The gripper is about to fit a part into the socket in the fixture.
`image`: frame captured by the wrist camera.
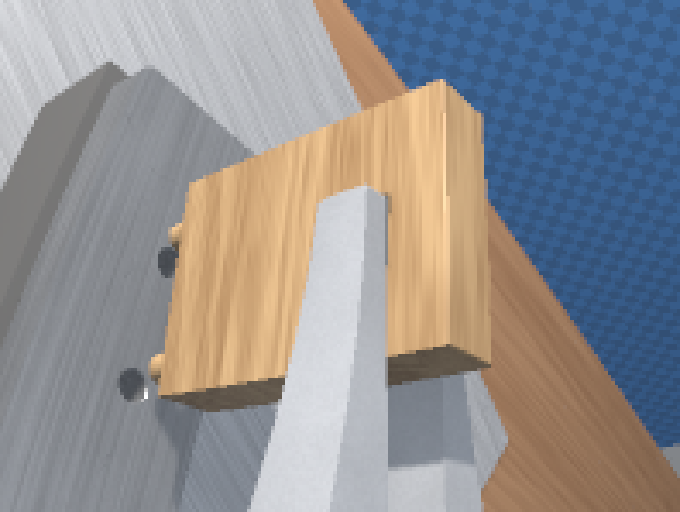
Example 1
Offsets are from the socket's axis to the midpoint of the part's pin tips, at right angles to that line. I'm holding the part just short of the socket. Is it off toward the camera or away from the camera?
It's off away from the camera.
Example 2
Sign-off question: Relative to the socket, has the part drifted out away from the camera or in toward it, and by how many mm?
Out away from the camera, 2.2 mm
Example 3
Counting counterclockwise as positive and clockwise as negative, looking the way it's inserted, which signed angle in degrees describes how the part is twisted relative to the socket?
9.4°
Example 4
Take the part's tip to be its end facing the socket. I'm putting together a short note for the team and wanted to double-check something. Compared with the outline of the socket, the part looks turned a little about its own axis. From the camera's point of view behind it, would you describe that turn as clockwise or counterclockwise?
Counterclockwise
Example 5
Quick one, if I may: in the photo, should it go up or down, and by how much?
Down, 3.0 mm
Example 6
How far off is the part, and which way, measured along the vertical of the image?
3.0 mm toward the top
